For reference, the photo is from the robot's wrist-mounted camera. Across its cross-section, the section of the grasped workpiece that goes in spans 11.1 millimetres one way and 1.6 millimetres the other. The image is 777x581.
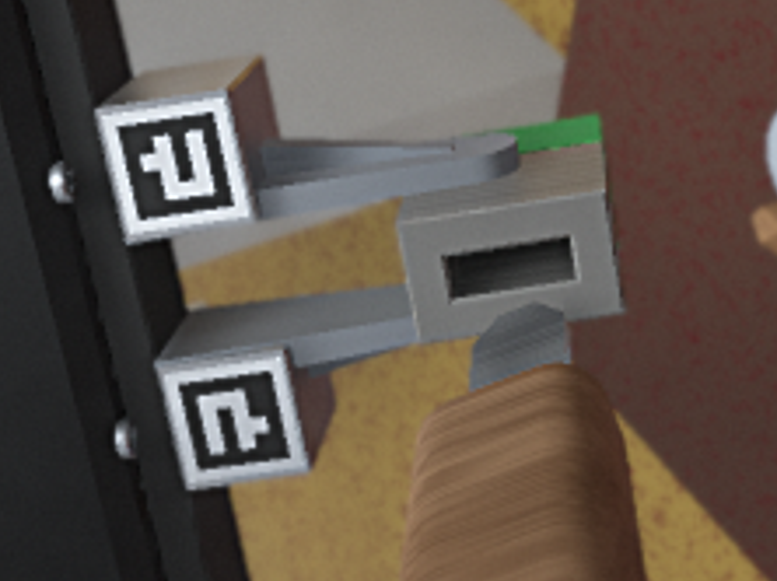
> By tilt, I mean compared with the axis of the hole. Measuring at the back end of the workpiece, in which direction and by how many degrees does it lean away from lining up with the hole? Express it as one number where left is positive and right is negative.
-2°
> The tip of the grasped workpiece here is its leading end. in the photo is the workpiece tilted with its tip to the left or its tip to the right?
left
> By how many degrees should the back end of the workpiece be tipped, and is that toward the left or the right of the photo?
2°, toward the left.
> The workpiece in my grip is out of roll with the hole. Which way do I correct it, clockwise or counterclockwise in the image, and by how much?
Clockwise, by 12°.
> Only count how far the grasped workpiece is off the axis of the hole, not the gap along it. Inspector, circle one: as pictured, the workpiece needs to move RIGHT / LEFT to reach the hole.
Left
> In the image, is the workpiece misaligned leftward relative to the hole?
No
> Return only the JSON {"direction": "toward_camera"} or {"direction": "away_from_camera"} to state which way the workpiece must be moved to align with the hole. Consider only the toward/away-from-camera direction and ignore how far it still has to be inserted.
{"direction": "toward_camera"}
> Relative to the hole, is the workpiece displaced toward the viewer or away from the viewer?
Away from the viewer
